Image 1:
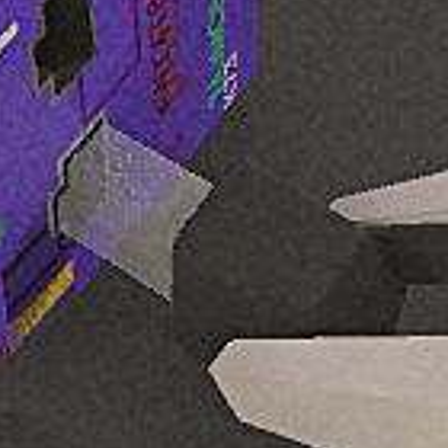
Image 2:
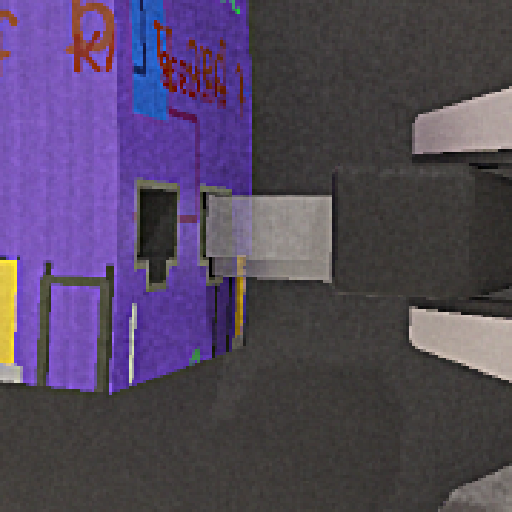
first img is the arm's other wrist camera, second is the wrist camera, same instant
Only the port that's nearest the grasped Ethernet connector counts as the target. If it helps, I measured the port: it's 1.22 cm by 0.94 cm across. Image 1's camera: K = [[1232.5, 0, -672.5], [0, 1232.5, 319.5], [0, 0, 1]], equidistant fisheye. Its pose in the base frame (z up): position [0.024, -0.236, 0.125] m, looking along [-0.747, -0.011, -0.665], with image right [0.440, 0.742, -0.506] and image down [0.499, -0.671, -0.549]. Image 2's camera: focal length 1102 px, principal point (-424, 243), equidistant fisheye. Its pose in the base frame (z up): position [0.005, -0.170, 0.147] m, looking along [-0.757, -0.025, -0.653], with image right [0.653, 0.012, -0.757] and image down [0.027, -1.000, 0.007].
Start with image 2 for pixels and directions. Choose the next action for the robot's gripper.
It's lined up and straight, so guide it straight in.
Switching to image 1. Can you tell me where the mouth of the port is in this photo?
(85, 178)
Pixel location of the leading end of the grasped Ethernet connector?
(86, 179)
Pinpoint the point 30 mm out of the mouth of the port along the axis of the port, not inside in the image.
(324, 326)
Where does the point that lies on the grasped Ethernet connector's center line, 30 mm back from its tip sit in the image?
(325, 329)
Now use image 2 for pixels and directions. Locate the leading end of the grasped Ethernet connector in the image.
(217, 226)
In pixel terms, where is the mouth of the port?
(216, 225)
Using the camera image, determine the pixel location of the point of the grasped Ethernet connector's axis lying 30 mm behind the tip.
(473, 232)
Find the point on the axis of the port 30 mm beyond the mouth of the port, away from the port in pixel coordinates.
(471, 232)
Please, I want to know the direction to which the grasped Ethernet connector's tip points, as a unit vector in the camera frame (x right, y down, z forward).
[-0.66, -0.03, 0.75]
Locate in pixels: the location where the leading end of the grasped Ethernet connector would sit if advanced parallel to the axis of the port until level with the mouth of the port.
(216, 226)
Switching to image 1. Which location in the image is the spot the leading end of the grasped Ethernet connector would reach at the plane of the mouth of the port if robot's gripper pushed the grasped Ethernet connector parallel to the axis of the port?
(85, 178)
